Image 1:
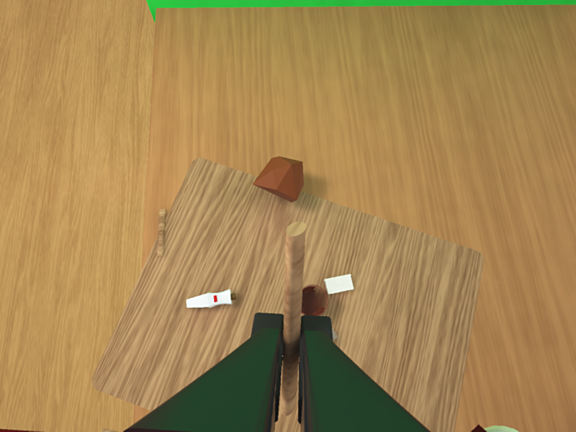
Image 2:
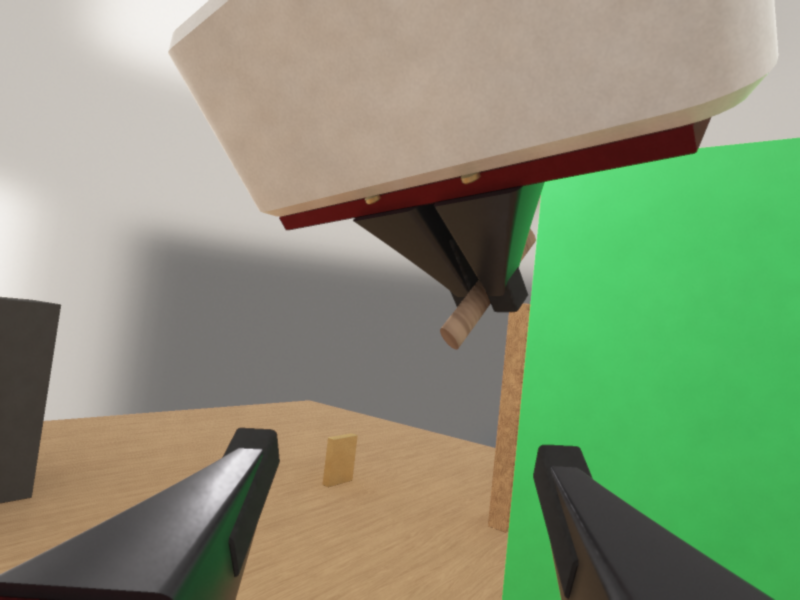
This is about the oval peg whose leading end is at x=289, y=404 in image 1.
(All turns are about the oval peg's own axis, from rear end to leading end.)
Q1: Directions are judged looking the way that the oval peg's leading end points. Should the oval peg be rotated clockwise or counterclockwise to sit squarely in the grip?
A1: counterclockwise
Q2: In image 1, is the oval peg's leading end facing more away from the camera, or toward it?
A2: away
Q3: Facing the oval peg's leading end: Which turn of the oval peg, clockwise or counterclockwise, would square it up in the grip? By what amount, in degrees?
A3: 16° clockwise
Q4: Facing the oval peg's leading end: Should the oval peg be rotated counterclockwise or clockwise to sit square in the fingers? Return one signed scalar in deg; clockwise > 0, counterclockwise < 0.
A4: 16
